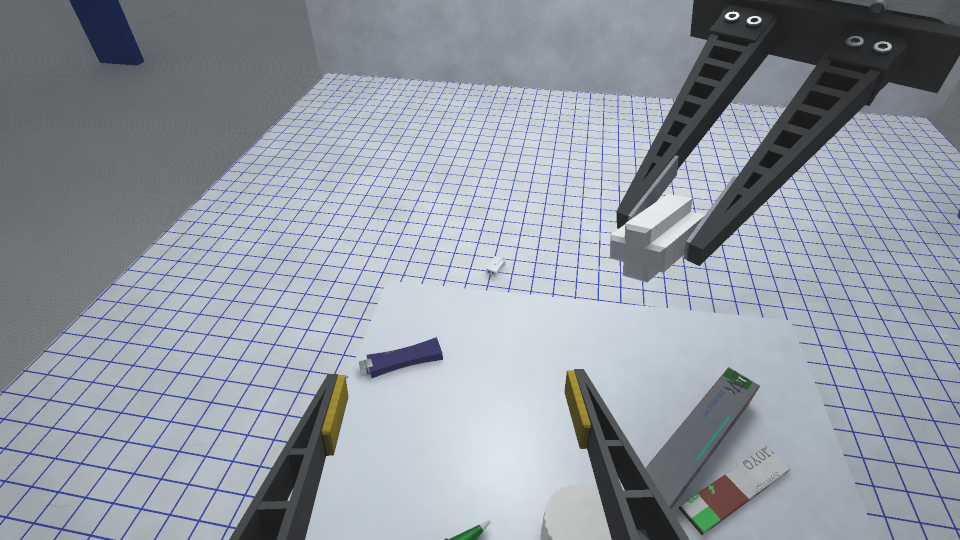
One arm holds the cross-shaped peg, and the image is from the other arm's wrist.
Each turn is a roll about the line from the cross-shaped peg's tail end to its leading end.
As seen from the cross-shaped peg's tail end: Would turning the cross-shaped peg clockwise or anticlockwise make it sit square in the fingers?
Anticlockwise
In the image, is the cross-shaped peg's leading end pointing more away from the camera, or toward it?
Toward
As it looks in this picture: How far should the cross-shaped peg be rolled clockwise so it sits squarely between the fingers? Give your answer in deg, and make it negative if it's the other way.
+13
